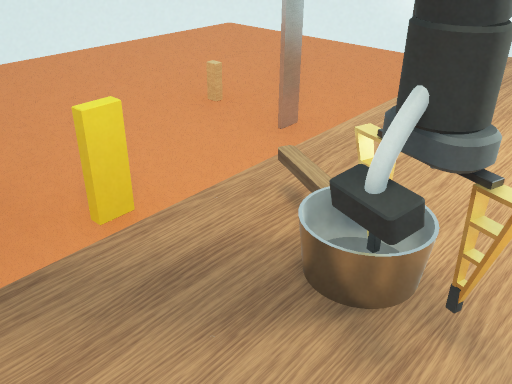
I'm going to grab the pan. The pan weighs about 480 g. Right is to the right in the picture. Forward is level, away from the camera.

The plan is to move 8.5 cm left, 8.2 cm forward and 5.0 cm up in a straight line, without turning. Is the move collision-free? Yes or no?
No
